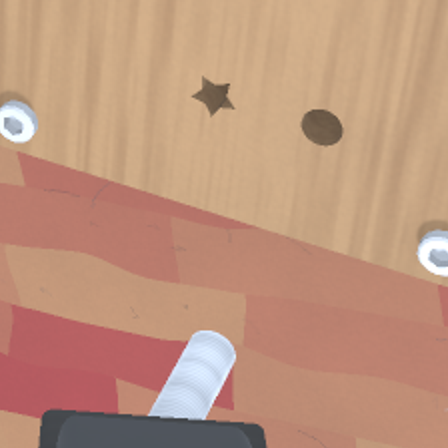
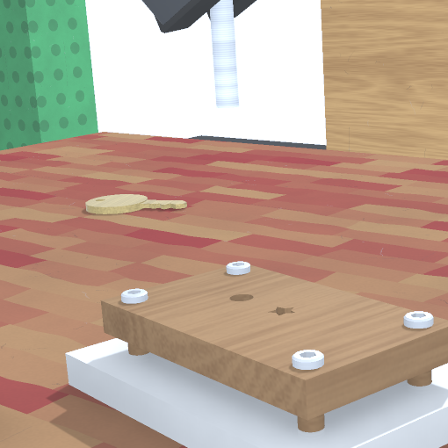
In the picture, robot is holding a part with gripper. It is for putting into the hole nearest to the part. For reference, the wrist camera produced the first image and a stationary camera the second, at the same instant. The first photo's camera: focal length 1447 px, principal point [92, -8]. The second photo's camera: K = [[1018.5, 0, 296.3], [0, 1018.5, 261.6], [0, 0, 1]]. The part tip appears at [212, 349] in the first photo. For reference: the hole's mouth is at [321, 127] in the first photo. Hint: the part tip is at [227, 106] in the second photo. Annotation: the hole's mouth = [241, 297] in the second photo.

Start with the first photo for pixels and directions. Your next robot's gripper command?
Move the part 0.9 mm to the left. Then push it straight in.
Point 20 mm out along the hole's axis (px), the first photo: [272, 219]
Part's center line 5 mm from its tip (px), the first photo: [195, 382]
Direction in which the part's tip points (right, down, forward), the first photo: [0.41, -0.44, 0.80]
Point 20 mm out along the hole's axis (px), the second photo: [235, 209]
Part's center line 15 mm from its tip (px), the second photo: [223, 34]
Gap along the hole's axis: 42.1 mm
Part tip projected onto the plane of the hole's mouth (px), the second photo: [240, 296]
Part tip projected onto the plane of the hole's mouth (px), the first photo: [328, 132]
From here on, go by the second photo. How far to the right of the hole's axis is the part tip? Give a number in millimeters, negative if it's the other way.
-0.2
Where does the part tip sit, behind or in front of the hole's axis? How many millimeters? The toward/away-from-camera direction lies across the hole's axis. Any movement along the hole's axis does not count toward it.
0.9 mm behind
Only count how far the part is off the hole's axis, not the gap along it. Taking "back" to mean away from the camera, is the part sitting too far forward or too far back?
too far back
